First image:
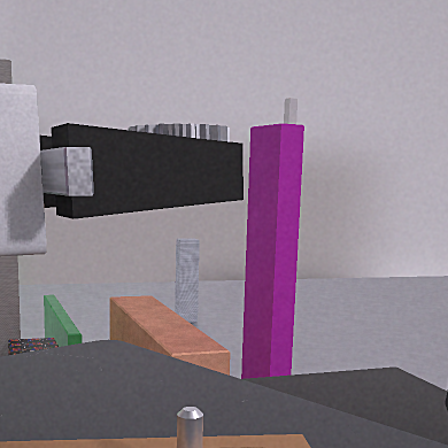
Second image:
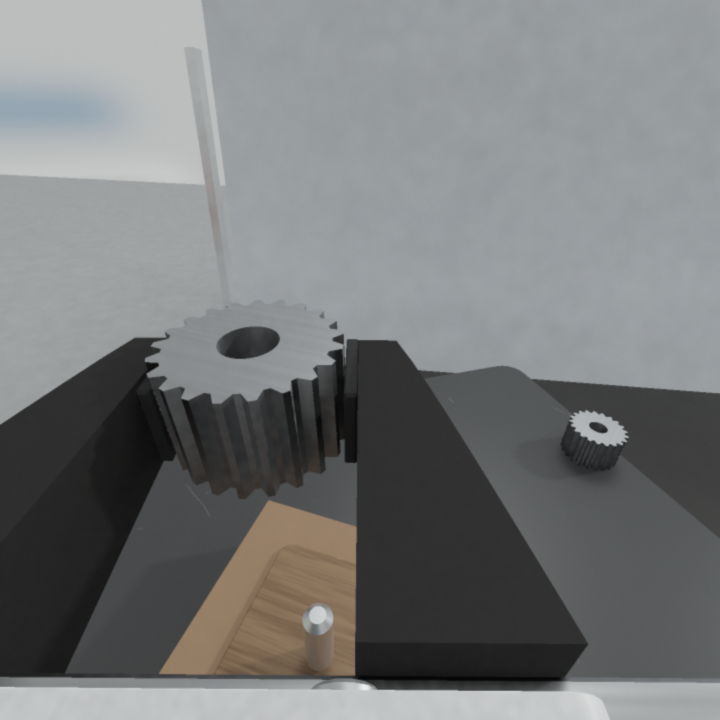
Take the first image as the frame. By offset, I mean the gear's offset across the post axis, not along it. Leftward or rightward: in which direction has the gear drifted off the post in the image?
Leftward
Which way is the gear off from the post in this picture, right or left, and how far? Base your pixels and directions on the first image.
Left, 4.2 mm
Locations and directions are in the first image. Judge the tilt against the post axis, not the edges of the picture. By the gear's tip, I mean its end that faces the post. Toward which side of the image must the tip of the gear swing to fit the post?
Left
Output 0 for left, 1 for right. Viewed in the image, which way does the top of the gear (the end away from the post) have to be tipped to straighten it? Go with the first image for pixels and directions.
1
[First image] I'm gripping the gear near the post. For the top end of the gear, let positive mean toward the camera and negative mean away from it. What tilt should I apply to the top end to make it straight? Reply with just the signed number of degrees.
2
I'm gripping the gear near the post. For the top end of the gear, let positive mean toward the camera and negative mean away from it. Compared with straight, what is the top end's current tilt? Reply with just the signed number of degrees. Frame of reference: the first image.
-2
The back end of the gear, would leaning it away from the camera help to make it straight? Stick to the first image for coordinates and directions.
No
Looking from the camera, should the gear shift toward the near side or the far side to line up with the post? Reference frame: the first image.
Near side
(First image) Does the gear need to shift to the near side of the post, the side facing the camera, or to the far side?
near
